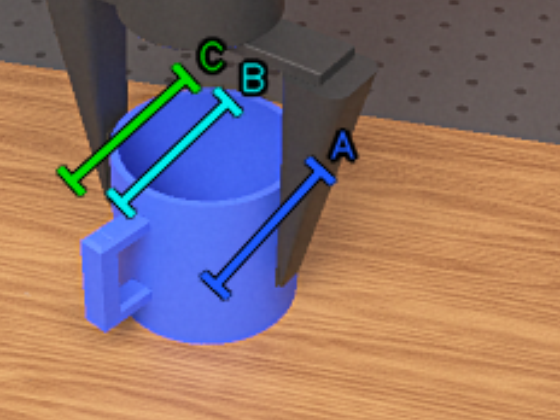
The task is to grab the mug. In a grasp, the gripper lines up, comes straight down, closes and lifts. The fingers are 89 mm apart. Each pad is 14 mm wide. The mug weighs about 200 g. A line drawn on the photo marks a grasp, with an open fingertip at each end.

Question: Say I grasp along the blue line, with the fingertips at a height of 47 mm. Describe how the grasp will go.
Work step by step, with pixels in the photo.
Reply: Open fingertips: [215, 285] and [320, 170]
Way in: clear.
The fingers overlap it by 31 mm from their tips.
They meet a corner or a slope.
That's too steep for friction to hold.
Answer: It slips out as the fingers close.
